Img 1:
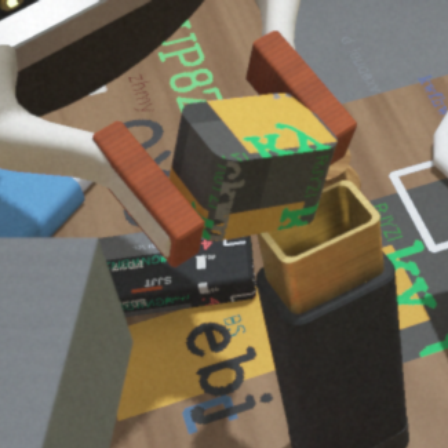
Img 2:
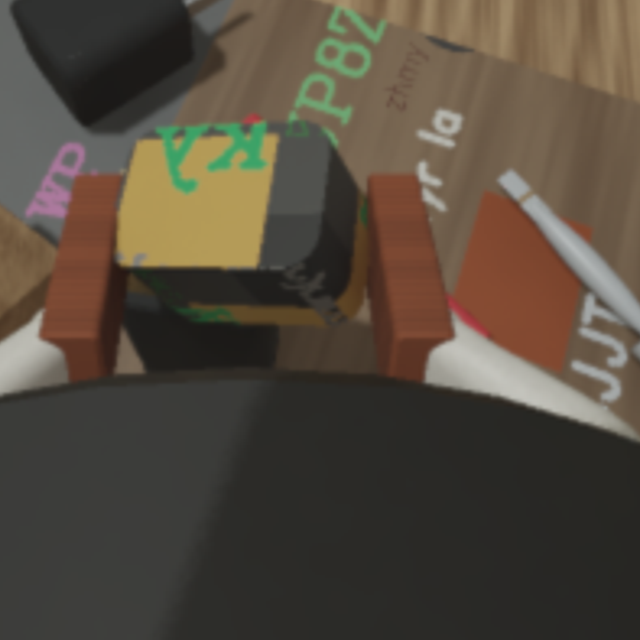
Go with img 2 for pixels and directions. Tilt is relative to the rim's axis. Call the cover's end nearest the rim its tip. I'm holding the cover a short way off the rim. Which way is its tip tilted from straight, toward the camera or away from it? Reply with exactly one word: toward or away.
toward

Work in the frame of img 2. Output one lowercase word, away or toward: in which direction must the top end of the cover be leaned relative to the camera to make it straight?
toward

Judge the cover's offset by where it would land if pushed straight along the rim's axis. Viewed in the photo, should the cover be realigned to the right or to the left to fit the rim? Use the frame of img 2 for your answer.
Left

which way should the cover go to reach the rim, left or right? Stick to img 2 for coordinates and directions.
left

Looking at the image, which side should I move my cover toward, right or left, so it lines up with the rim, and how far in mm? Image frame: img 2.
Left, 10.5 mm

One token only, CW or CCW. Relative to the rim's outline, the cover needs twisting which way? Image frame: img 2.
CW

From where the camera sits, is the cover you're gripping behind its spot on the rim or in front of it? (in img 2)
In front

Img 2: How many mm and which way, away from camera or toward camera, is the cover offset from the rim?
8.3 mm toward the camera.

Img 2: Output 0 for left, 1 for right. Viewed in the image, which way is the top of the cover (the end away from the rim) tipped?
0

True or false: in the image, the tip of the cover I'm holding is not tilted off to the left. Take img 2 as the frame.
True

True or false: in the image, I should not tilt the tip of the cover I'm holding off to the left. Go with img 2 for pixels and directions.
False

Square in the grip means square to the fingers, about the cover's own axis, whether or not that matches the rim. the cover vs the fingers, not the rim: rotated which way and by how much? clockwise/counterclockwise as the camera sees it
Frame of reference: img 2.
clockwise, 10°

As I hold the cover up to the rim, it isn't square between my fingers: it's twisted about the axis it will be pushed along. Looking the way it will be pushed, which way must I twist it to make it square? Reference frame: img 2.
Counterclockwise

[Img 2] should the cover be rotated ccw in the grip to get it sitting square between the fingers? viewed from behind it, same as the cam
yes
